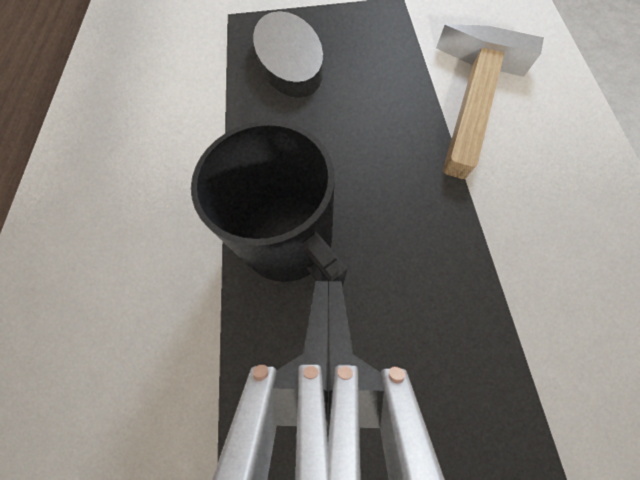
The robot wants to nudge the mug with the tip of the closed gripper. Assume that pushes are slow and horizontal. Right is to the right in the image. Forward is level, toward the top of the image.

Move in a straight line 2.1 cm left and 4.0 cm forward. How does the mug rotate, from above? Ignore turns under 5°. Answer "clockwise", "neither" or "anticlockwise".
neither
